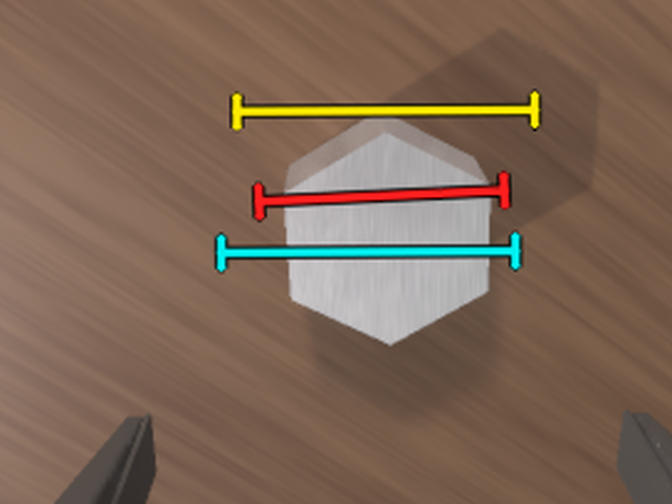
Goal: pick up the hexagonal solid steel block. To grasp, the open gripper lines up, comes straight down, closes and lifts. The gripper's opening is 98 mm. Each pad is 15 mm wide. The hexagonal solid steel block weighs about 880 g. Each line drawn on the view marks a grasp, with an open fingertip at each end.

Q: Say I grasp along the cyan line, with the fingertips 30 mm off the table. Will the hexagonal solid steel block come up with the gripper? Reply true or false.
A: false
